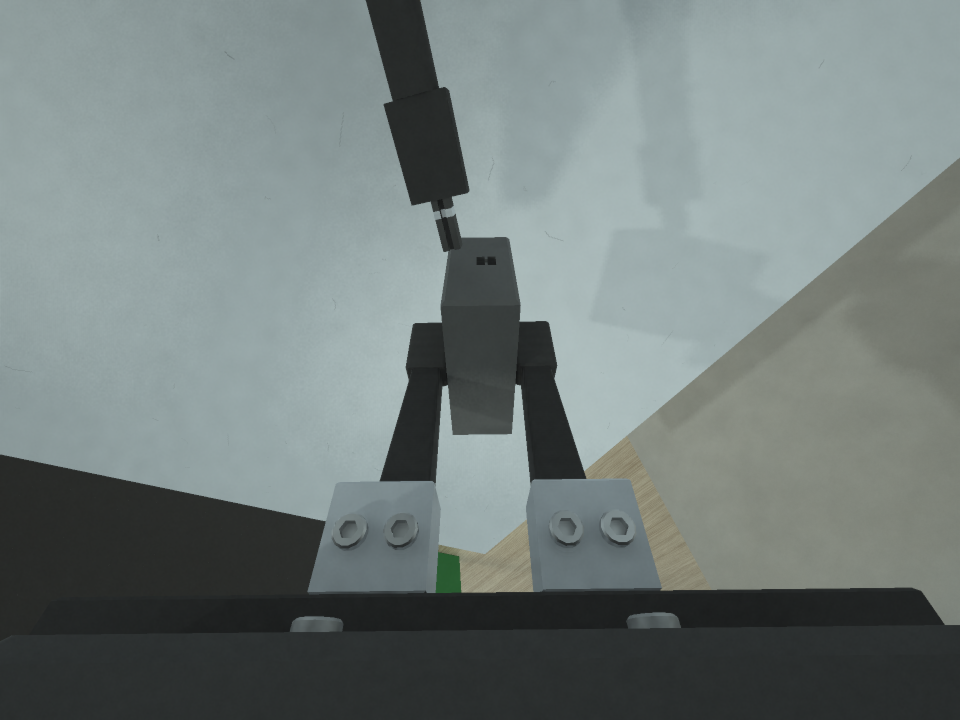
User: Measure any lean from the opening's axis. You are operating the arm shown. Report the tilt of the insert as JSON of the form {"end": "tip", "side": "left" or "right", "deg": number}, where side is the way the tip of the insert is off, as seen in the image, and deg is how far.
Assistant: {"end": "tip", "side": "right", "deg": 11}
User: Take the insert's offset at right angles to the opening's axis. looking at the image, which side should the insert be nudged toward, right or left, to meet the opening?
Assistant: right
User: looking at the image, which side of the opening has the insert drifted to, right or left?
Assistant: left
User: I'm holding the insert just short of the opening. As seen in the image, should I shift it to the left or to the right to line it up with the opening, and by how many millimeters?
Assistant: To the right, 7.5 mm
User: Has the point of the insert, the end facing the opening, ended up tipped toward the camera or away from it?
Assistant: Toward the camera
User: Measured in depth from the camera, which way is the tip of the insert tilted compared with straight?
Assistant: Toward the camera
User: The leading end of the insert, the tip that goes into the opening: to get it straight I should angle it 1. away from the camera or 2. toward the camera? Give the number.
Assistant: 1
